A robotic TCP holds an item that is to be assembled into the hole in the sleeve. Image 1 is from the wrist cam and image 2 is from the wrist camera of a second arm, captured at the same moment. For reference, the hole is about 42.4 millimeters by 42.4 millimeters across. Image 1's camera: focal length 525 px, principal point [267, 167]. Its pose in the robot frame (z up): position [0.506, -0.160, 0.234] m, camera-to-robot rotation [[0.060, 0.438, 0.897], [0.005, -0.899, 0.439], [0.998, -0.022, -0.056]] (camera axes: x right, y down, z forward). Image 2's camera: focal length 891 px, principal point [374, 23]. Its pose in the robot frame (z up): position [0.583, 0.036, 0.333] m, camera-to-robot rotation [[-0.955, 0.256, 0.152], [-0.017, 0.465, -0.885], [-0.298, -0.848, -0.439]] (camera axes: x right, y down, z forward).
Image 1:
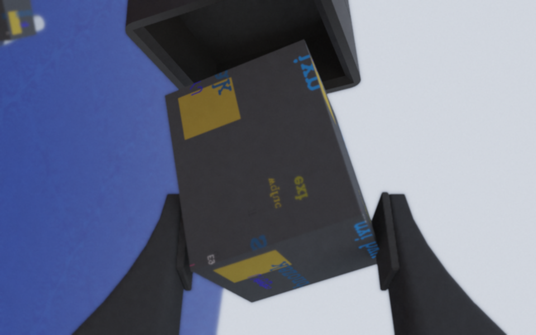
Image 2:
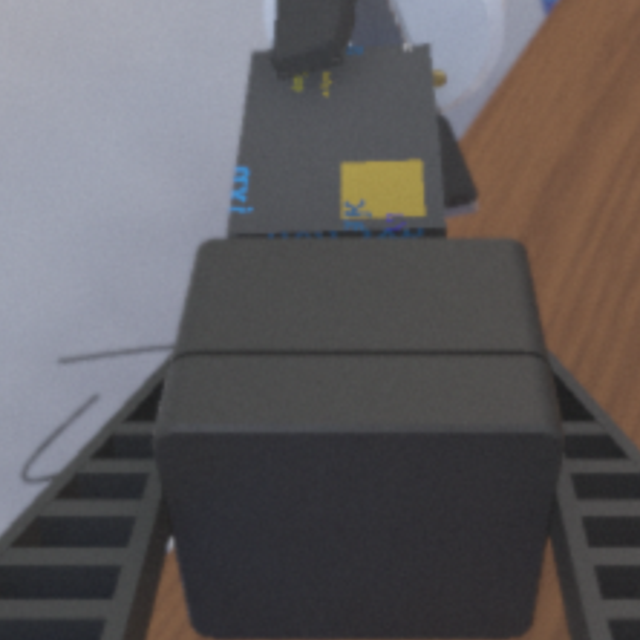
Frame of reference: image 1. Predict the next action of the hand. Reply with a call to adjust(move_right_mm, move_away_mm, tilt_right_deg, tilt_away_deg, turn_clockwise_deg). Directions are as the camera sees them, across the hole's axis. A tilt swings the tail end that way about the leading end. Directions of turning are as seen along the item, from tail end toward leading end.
adjust(-0.6, -3.7, -9, 3, -2)
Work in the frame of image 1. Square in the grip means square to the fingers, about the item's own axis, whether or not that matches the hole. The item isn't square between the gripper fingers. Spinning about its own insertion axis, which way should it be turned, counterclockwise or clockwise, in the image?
clockwise
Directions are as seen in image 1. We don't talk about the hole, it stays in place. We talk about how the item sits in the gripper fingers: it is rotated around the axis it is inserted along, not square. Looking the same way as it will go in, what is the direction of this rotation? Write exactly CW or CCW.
CCW
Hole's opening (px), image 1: [253, 58]
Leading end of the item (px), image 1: [257, 106]
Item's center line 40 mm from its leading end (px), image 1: [292, 243]
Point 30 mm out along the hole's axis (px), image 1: [257, 155]
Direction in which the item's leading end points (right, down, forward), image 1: [-0.21, -0.85, 0.48]
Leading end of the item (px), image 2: [343, 293]
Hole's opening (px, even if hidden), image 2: [362, 350]
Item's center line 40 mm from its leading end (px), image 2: [346, 128]
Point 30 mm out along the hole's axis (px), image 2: [364, 223]
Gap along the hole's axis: 13.1 mm
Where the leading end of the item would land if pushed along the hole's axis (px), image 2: [340, 353]
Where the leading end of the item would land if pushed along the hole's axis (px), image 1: [255, 67]
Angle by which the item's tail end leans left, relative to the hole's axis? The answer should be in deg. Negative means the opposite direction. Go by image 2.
1
